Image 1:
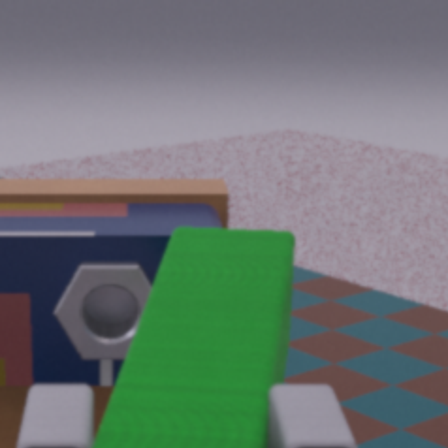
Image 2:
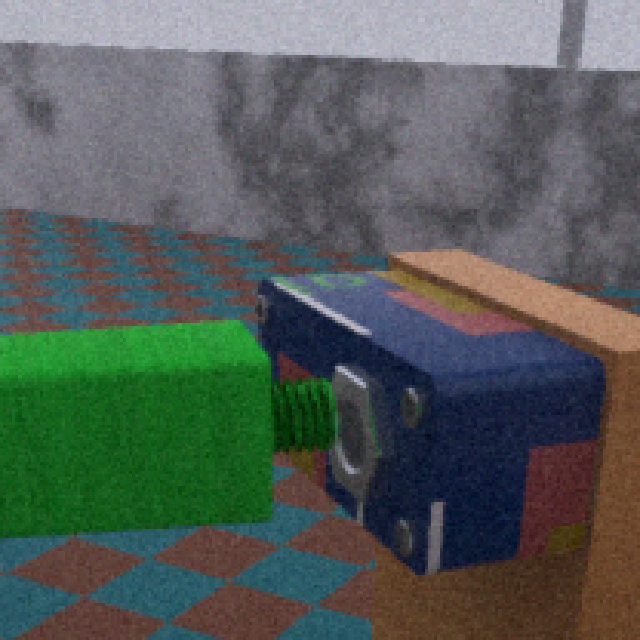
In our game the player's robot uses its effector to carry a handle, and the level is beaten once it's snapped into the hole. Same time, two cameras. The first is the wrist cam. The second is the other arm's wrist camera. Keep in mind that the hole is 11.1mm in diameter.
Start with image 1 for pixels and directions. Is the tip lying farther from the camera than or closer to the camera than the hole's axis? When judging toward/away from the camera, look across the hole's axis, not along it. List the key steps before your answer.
Image 1: tip at (235, 273), hole at (110, 314)
Image 2: tip at (327, 414), hole at (348, 435)
Let g be the gap along the axis, d the offset away from image 1's camera, and s the offset to the right in image 1
s ≈ 24.7 mm
In image 1 it looks -8.8 mm out along the axis: 0.3 g + 0.94 d - 0.16 s = -8.8
In image 2 it looks 2.4 mm out along the axis: 0.92 g + 0.1 d - 0.38 s = 2.4
Solving: g = 13.9 mm, d = -9.6 mm
Answer: Closer
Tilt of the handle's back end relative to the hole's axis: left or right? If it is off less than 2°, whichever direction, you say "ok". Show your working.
Tip at (235, 273)
50 mm back along its center line: (212, 364)
If it were straight, that would be at (262, 365)
The difference has a component of 49.1 px left
At about 6.81 px/mm, that's 49.1 / 6.81 = 7.2 mm
Its back end leans asin(7.2 / 50) = 8° that way, so its tip points right
Answer: Left
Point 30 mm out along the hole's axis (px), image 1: (107, 365)
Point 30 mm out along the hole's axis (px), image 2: (168, 457)
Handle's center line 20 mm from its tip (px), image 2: (179, 423)
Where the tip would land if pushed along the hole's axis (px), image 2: (419, 403)
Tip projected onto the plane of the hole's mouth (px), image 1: (229, 254)
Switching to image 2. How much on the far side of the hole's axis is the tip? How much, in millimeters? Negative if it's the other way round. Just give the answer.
-26.3
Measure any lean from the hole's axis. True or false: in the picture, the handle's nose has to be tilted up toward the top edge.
True
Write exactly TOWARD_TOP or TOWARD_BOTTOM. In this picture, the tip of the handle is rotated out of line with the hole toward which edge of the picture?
TOWARD_BOTTOM
